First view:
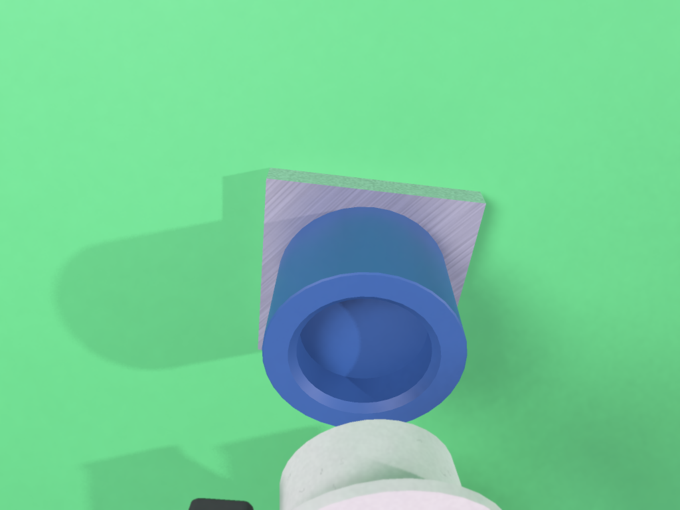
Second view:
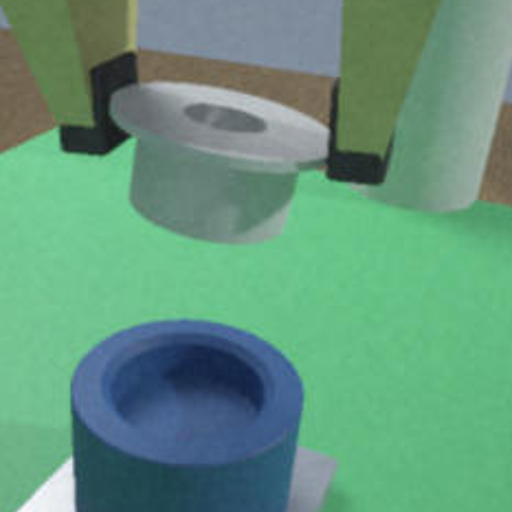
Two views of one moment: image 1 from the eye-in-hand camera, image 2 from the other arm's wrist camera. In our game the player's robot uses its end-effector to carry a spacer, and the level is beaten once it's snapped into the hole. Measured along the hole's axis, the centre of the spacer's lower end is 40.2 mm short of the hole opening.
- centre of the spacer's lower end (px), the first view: [367, 484]
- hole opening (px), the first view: [364, 359]
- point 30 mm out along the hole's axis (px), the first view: [366, 457]
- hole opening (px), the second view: [188, 381]
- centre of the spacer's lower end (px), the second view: [208, 206]
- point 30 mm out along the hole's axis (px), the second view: [196, 262]
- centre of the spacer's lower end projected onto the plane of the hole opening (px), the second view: [197, 367]
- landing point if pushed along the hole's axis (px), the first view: [364, 342]
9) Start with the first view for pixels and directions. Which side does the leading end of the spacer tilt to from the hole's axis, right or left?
left
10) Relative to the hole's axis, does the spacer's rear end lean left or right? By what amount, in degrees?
right, 7 deg
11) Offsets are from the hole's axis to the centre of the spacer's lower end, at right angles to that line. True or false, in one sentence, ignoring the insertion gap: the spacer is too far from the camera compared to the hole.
False, it is not too far from the camera.
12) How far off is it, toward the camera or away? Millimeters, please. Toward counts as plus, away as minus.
+5.5 mm
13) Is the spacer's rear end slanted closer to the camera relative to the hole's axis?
yes
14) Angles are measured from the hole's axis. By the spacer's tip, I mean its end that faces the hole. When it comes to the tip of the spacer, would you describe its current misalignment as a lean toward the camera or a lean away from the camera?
Away
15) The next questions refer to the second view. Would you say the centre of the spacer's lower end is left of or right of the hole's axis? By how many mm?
right, 1.6 mm
